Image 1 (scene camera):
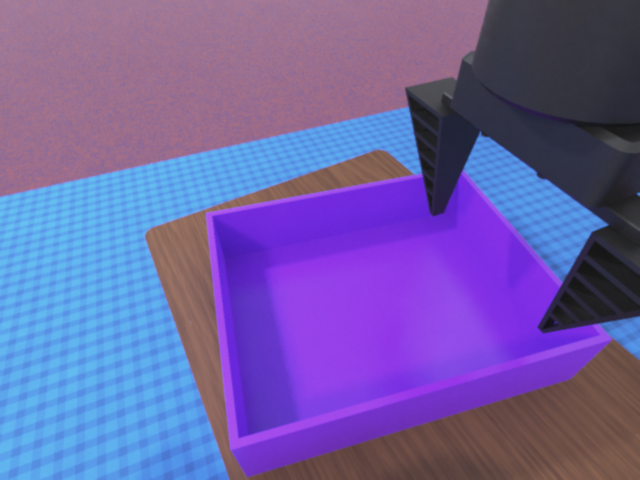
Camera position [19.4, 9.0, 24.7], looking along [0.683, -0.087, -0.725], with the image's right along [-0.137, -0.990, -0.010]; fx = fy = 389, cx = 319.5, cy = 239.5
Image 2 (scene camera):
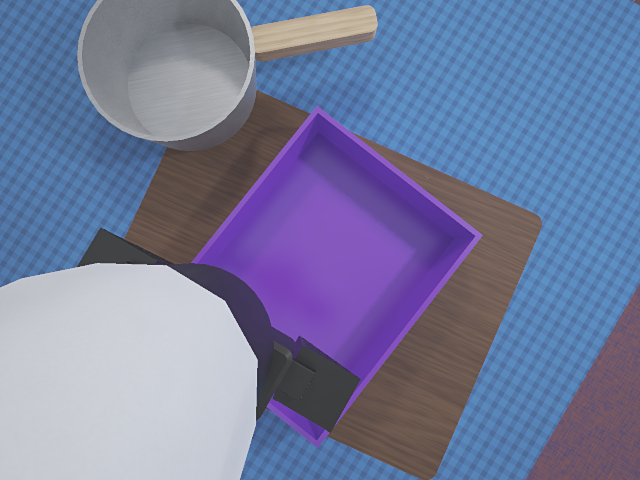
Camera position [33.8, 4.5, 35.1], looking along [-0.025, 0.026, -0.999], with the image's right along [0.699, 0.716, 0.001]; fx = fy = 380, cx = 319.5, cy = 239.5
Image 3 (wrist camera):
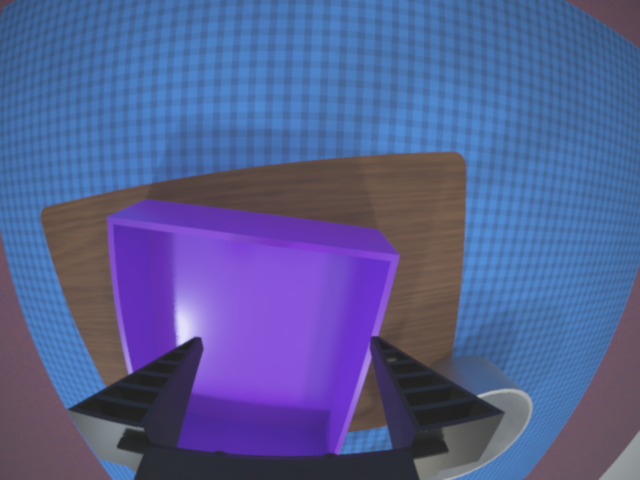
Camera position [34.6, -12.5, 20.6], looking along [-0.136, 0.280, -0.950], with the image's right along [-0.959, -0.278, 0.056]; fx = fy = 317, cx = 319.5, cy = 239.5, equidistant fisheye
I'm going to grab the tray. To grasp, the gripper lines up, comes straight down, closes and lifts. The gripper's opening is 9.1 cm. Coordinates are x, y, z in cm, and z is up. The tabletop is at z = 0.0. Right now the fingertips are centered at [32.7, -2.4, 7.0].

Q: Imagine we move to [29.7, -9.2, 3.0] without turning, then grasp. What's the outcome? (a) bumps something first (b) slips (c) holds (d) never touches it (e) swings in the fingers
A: a

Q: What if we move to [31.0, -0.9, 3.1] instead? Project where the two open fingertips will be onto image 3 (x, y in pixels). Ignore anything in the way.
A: [240, 332] and [375, 330]

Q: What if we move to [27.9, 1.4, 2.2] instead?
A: [279, 360] and [399, 354]
